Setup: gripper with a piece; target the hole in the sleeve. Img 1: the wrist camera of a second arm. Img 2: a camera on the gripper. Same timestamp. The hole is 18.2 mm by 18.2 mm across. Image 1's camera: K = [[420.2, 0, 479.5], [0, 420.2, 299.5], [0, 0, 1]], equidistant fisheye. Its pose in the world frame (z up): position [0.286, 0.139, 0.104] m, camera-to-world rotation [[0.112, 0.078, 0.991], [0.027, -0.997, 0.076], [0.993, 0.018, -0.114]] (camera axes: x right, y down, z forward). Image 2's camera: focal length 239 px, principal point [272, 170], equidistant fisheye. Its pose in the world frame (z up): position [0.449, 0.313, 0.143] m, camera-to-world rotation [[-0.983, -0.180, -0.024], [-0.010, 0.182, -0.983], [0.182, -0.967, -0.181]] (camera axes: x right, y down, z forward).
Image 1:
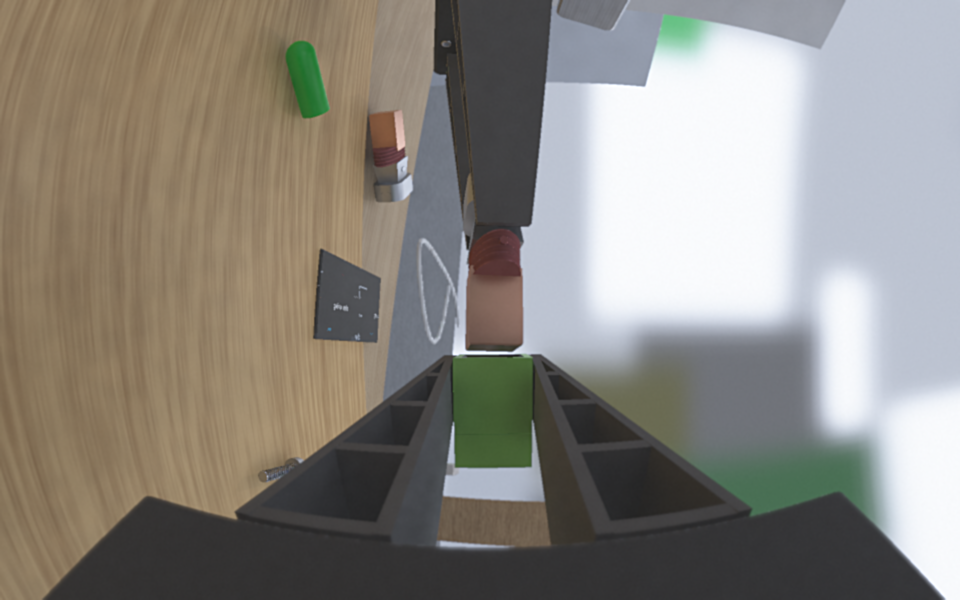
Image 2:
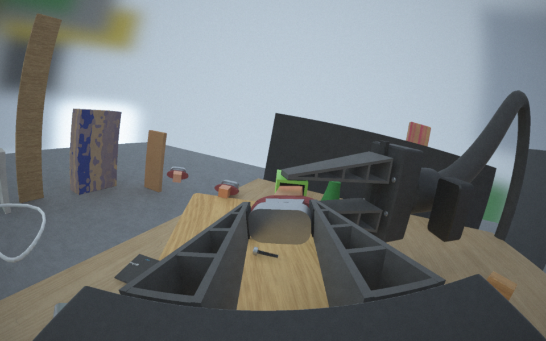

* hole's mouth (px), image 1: [492, 355]
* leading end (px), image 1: [492, 348]
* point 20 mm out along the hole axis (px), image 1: [492, 296]
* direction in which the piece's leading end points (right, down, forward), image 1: [-0.01, 0.97, -0.25]
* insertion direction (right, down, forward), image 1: [0.01, 1.00, -0.08]
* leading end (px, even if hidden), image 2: [291, 196]
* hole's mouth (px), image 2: [291, 195]
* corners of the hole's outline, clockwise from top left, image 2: [280, 183], [303, 185], [300, 207], [278, 205]
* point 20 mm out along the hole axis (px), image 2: [292, 204]
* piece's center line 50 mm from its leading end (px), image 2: [281, 221]
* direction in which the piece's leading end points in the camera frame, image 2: [0.19, -0.18, 0.97]
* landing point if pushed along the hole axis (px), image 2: [291, 195]
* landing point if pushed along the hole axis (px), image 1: [492, 355]

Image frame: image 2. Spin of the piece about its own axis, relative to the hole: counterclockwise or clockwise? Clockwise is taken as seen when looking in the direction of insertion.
counterclockwise

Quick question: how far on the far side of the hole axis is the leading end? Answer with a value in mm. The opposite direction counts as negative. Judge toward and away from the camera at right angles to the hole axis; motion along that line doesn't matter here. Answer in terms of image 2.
0.0

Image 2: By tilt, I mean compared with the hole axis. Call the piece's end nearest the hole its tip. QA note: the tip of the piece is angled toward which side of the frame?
Right

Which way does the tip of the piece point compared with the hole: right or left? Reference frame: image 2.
Right

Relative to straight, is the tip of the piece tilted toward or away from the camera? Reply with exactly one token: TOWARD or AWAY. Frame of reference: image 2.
AWAY

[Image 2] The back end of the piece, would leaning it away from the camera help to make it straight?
Yes

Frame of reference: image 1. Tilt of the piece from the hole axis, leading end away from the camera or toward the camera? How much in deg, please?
toward, 10°

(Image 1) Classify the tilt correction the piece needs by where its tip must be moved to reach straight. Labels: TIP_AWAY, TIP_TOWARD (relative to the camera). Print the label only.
TIP_AWAY
